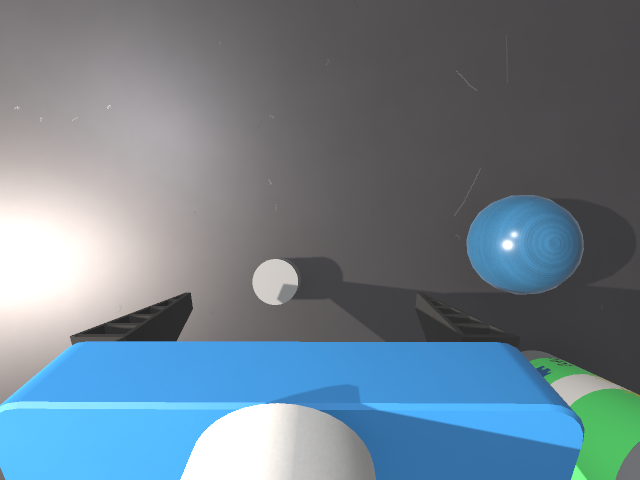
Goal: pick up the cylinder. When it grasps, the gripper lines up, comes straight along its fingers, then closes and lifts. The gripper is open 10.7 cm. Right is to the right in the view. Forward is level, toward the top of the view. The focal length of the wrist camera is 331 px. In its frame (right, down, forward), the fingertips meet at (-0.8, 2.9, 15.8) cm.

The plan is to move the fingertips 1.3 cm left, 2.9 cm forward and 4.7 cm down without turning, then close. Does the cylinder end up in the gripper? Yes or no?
No
